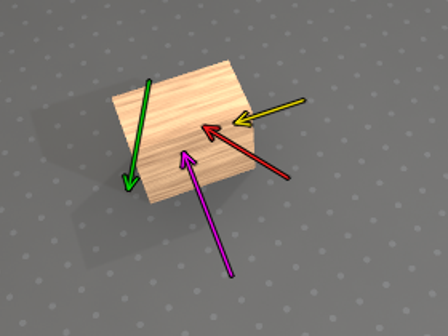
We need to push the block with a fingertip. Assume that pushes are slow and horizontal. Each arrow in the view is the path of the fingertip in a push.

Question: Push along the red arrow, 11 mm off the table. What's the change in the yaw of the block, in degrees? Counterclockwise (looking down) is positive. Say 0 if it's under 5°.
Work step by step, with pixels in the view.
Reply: The push goes from (288, 178) to (204, 127).
In the view, it goes mostly left.
The center of mass is at (187, 134). Projected to the push's height, it's at (190, 147).
The push's line passes above the center of mass.
Pushing left, above the center of mass, turns it counterclockwise.
Answer: 45
